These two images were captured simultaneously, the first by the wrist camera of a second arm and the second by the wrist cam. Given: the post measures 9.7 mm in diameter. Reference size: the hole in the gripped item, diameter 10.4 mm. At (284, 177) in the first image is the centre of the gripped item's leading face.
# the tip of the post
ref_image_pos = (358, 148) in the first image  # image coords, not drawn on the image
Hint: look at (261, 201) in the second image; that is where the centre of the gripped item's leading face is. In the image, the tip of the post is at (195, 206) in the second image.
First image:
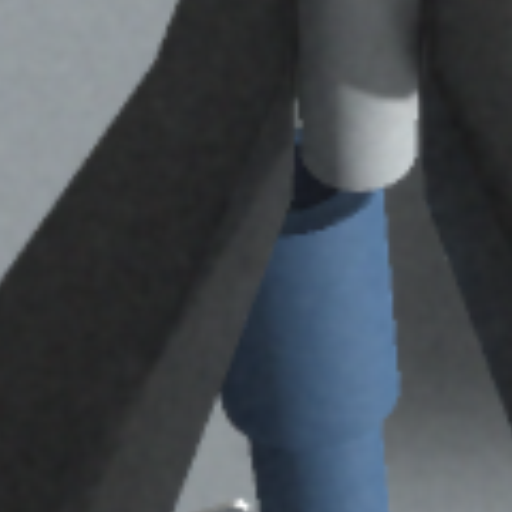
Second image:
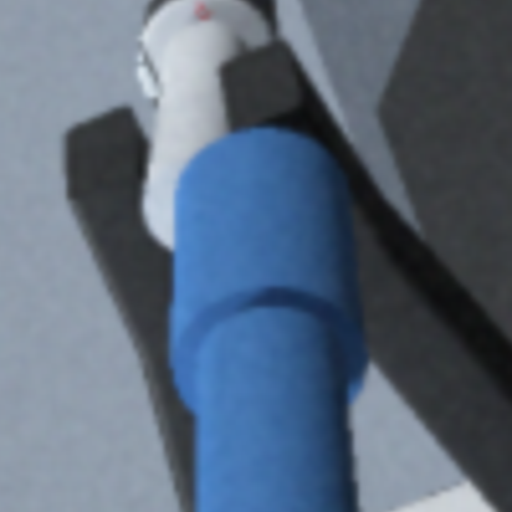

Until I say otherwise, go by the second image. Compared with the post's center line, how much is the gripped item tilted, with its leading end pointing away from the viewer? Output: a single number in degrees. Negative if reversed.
-14
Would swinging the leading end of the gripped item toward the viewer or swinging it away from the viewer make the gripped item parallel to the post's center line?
Away
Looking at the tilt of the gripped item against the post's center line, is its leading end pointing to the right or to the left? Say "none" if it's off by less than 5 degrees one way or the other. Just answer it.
none
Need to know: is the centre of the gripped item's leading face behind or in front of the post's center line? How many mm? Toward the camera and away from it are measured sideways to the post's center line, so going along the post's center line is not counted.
2 mm in front
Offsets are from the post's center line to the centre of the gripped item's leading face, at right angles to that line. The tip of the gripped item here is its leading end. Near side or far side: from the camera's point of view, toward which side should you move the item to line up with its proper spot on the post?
Far side
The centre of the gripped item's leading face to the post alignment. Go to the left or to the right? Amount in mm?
6 mm left
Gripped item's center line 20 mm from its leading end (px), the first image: (305, 355)
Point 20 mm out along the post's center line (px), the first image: (358, 293)
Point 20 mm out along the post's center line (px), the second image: (188, 287)
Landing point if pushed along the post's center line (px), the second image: (261, 193)
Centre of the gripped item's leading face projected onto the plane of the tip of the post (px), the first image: (284, 159)
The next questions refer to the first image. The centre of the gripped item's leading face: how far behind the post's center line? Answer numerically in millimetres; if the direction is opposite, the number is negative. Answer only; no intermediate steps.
-1
